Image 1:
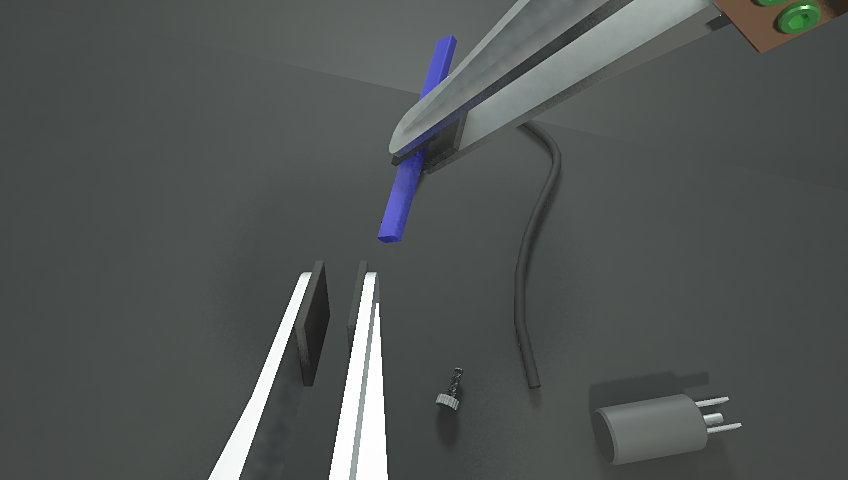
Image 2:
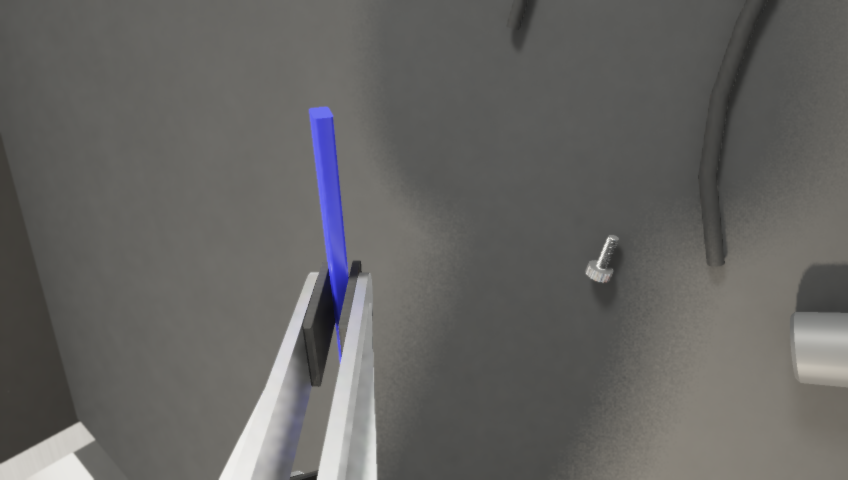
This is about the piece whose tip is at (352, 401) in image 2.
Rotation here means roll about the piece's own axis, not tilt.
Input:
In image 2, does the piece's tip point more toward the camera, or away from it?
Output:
away
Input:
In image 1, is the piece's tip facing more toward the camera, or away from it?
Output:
toward
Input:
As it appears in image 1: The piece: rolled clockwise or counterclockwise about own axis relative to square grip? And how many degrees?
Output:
clockwise, 18 deg
